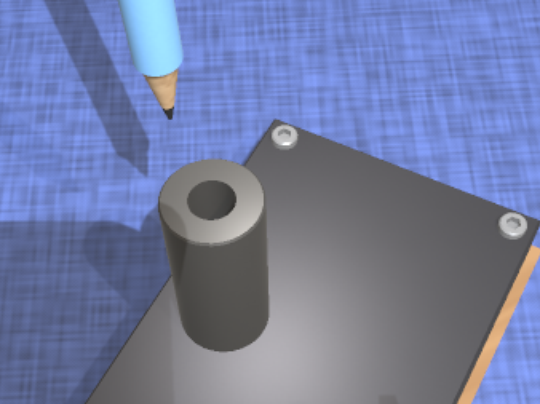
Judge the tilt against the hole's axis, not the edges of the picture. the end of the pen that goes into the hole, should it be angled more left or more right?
left
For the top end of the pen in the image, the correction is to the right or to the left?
right
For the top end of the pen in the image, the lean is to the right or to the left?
left
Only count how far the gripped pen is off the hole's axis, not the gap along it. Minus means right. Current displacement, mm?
5.3 mm
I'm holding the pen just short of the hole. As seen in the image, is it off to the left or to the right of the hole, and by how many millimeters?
To the left, 5.3 mm
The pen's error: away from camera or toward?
Away from the camera.
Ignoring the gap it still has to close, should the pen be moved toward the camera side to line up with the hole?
Yes
